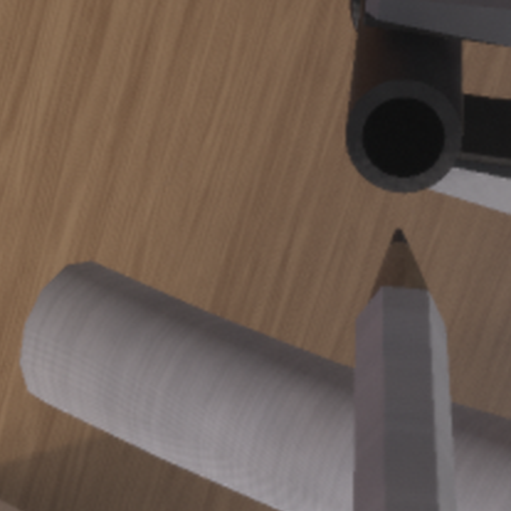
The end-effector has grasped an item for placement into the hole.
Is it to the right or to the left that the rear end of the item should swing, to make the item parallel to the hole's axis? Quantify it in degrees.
left, 3°
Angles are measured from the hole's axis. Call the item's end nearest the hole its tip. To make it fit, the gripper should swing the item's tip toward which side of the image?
Right
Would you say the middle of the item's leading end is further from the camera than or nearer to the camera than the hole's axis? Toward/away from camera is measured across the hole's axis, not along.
nearer
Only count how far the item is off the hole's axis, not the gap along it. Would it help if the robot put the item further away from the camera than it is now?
Yes
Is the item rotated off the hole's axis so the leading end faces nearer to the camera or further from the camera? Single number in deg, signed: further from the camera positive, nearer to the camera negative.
0
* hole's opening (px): (403, 138)
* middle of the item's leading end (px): (398, 232)
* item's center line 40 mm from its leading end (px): (404, 469)
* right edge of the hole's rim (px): (444, 140)
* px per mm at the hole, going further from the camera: 8.2
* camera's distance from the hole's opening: 19.1 cm
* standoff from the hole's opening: 26.5 mm
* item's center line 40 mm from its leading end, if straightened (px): (383, 467)
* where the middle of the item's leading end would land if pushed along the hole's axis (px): (405, 115)
